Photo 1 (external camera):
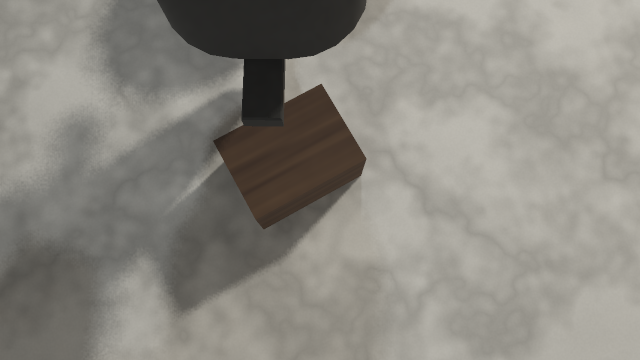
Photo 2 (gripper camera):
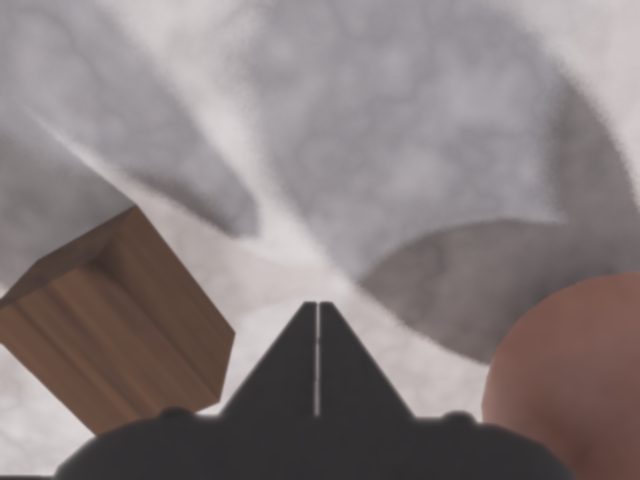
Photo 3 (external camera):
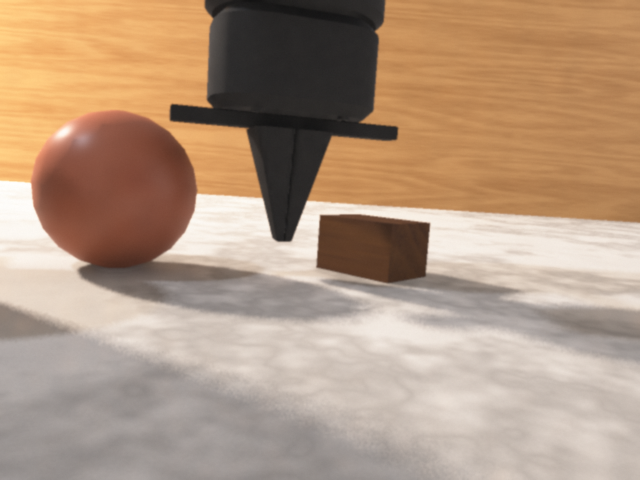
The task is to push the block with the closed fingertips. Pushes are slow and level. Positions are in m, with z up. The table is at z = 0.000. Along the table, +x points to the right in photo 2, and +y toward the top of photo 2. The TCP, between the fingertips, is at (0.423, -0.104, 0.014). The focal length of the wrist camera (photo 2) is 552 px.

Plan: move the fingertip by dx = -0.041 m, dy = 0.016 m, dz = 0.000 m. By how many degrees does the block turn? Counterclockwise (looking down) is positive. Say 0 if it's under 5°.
26
